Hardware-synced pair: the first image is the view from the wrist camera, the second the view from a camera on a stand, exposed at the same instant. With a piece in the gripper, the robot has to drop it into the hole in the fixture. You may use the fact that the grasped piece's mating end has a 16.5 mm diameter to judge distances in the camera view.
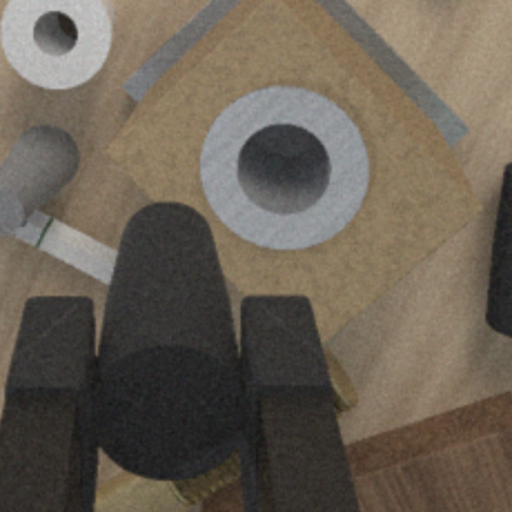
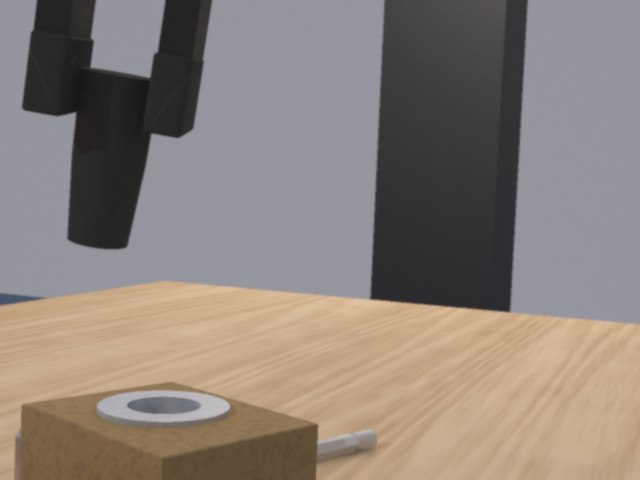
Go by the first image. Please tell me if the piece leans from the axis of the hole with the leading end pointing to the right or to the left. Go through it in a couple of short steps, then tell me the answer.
Leading end at x=167, y=243
30 mm back along its center line: x=168, y=368
If it were straight, that would be at x=133, y=337
The difference has a component of 39.5 px to the right
At about 8.55 px/mm, that's 39.5 / 8.55 = 4.6 mm
Its back end leans asin(4.6 / 30) = 9° that way, so its leading end points to the left
Answer: Left

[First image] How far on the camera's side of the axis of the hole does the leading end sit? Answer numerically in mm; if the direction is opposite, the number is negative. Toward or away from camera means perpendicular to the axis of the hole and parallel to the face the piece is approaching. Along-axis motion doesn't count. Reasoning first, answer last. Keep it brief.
The first image: leading end at x=167, y=243, hole at x=283, y=169
The second image: leading end at x=97, y=241, hole at x=164, y=405
Let g be the gap along the axis, d the offset away from the first image's camera, and s the offset to the right in the first image
s ≈ -15.9 mm
In the first image it looks 11.9 mm out along the axis: 0.29 g + 0.95 d + 0.14 s = 11.9
In the second image it looks 36.6 mm out along the axis: 0.97 g - 0.22 d - 0.07 s = 36.6
Solving: g = 37.4 mm, d = 3.5 mm
Answer: -3.5

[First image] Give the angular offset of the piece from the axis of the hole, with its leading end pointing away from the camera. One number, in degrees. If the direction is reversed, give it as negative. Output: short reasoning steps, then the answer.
Leading end at x=167, y=243
30 mm back along its center line: x=168, y=368
If it were straight, that would be at x=133, y=337
The difference has a component of 24.5 px further from the camera
At about 7.97 px/mm, that's 24.5 / 7.97 = 3.1 mm
Its back end leans asin(3.1 / 30) = 6° that way, so its leading end points nearer to the camera
Answer: -6
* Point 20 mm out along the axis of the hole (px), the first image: x=281, y=205
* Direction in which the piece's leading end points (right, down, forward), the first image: [0.00, -0.26, 0.96]
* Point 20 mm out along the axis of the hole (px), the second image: x=167, y=319
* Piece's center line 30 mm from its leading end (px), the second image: x=116, y=111
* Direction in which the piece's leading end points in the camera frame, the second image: [-0.18, 0.97, 0.18]
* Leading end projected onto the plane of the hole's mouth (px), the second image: x=92, y=403
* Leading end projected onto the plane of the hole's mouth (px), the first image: x=193, y=168
